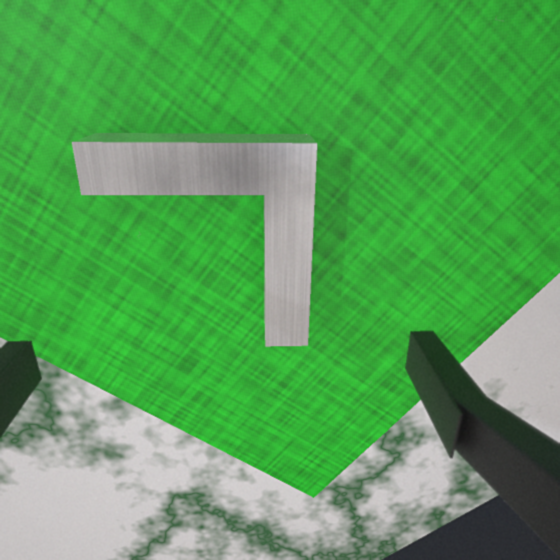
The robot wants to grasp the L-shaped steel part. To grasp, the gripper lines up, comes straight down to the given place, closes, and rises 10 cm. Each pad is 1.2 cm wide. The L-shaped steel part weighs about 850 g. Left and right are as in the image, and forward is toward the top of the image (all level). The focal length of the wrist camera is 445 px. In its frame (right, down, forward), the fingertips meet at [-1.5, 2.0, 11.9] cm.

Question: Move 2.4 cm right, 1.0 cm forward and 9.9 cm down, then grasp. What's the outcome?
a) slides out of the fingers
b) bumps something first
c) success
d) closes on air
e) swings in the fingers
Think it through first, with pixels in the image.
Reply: Open fingertips: [181, 213] and [395, 210]
Their height above the table: 1.7 cm
Way in: clear.
The fingers overlap it by 1.2 cm from their tips.
Width at the pads: 2.1 cm
Once gripped, the pads press on it head-on.
Weight: about 850 g
Center of mass: [241, 209], 2.1 cm horizontally from the middle of where it's gripped
The pads can hold that.
Answer: c
